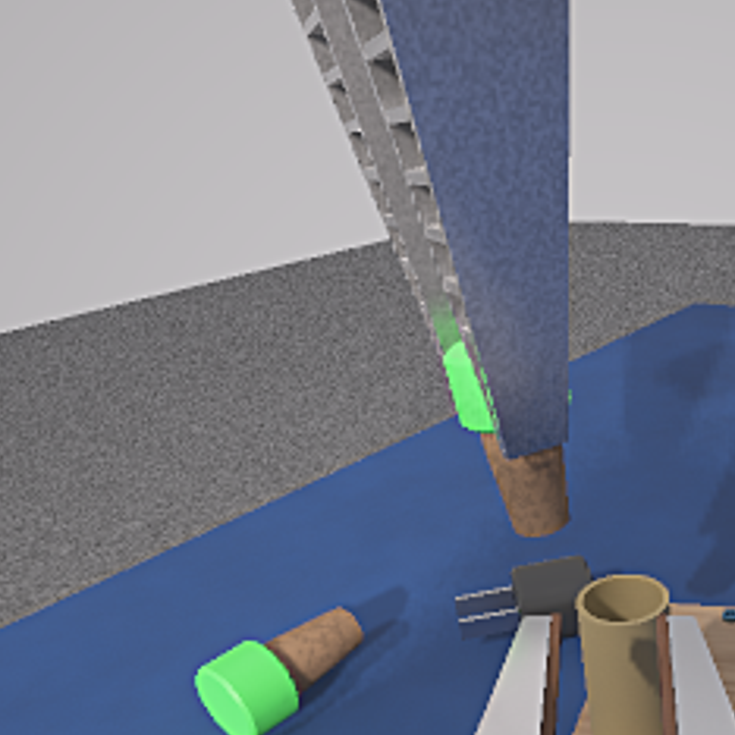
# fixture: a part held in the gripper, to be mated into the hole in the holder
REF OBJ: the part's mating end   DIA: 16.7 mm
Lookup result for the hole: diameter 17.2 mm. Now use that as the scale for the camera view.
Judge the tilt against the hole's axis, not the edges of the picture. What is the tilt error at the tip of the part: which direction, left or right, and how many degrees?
Right, 5°
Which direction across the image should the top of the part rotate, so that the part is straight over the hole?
Right
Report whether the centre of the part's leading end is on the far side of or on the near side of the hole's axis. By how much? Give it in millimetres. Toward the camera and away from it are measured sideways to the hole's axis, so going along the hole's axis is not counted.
17.5 mm to the far side
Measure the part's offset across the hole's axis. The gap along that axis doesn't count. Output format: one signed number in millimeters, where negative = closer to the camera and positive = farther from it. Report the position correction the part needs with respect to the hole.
-17.5
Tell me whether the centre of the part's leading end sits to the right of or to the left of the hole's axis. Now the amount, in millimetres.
15.7 mm left
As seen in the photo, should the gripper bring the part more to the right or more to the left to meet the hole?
It should bring it more to the right.
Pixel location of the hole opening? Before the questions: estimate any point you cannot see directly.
[622, 598]
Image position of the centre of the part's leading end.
[541, 523]
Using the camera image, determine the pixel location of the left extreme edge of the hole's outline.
[582, 603]
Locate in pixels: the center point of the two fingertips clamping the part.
[514, 430]
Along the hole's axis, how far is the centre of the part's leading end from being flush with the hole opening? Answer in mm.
11.1 mm
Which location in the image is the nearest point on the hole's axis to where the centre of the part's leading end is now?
[619, 553]
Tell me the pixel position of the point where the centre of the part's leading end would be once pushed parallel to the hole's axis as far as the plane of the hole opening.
[547, 565]
